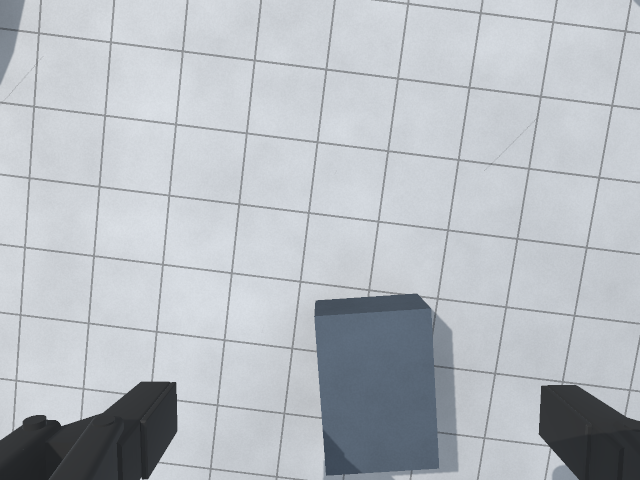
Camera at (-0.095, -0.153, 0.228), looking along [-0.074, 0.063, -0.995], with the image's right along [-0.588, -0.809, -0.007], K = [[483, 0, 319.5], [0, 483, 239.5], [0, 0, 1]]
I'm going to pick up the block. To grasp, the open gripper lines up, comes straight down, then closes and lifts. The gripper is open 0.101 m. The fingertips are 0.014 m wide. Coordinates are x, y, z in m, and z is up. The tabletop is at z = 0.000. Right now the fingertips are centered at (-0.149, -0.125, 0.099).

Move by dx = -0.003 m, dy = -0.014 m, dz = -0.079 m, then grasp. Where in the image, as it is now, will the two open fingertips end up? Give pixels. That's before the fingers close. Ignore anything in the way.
(258, 315) and (488, 316)

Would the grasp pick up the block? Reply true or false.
true

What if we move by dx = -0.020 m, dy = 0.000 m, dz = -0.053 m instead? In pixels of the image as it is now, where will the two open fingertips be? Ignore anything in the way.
(248, 385) and (506, 387)
